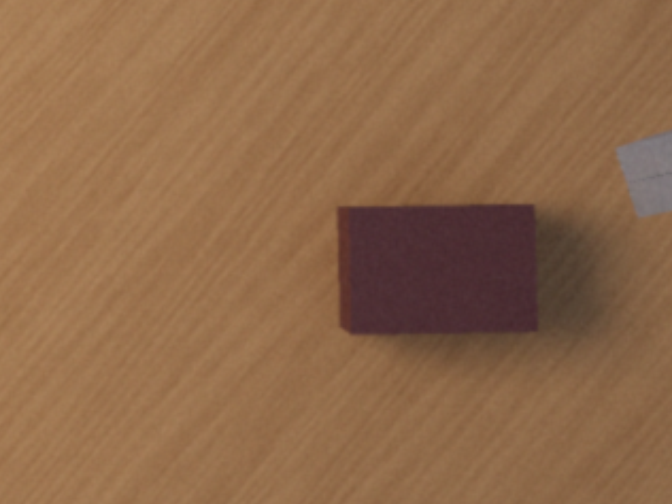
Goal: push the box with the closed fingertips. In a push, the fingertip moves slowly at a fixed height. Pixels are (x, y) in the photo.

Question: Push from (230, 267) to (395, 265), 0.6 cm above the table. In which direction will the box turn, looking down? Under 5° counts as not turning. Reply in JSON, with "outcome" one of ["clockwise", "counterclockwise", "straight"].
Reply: {"outcome": "straight"}

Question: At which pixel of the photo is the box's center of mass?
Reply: (434, 267)

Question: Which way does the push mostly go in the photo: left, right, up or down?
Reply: right
